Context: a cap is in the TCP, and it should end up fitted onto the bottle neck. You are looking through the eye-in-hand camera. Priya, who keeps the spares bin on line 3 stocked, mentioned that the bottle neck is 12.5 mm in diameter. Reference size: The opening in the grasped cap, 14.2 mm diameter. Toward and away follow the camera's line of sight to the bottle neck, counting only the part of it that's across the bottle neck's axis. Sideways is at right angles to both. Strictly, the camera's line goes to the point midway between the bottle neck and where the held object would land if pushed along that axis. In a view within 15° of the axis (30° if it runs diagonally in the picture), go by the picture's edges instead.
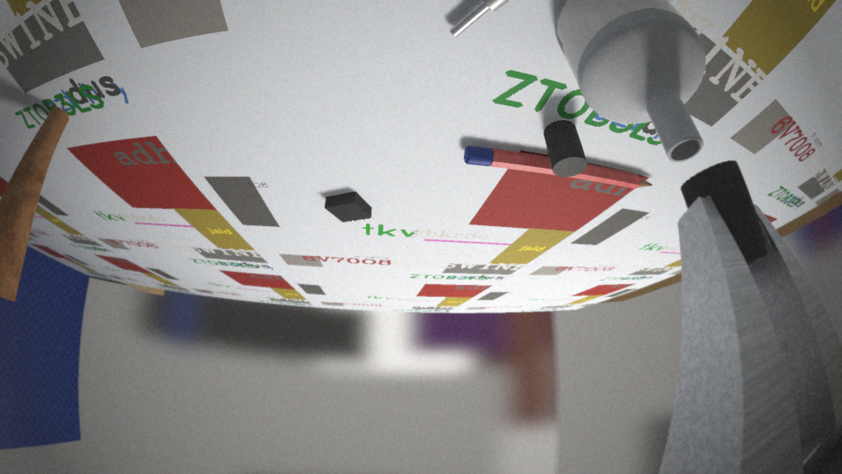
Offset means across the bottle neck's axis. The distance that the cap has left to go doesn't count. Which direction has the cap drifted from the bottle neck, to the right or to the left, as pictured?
It has drifted to the right.
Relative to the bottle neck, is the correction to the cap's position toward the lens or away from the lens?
Away from the lens
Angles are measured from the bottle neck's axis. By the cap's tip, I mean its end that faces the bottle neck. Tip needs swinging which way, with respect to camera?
Away from the camera.
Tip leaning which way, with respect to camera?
Toward the camera.
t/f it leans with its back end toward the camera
false
